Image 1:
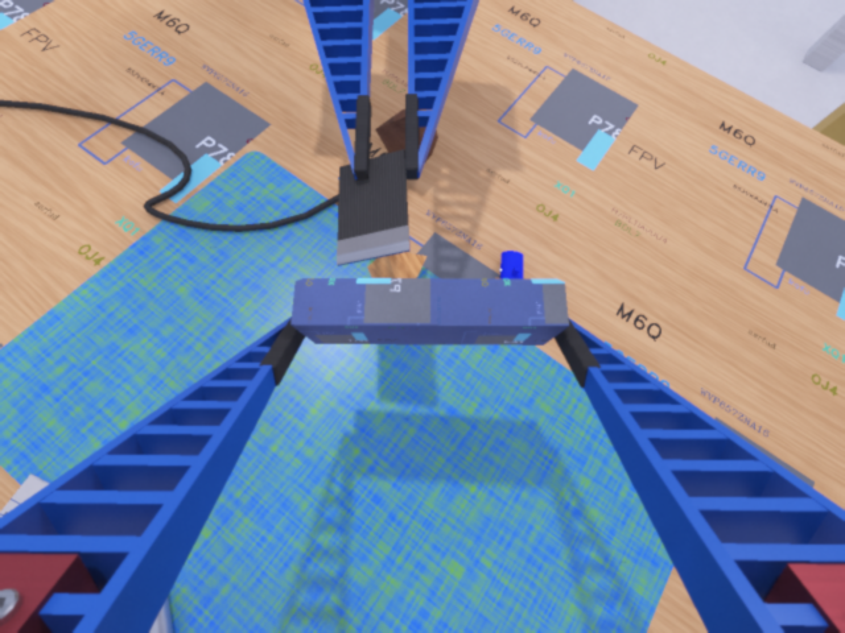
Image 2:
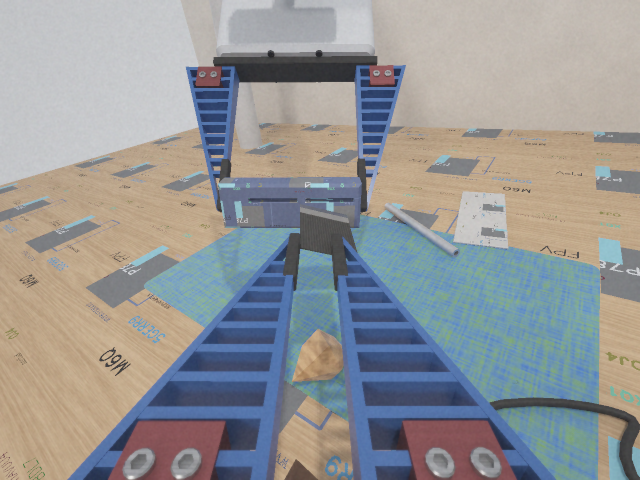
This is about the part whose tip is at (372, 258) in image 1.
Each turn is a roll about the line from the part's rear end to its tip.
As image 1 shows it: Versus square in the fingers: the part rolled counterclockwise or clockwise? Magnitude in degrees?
counterclockwise, 15°

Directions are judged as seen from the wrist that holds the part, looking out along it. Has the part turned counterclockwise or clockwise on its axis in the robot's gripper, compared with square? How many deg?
clockwise, 15°

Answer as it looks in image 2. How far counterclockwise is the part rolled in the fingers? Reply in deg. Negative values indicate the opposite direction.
-15

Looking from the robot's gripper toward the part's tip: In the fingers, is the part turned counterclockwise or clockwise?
clockwise
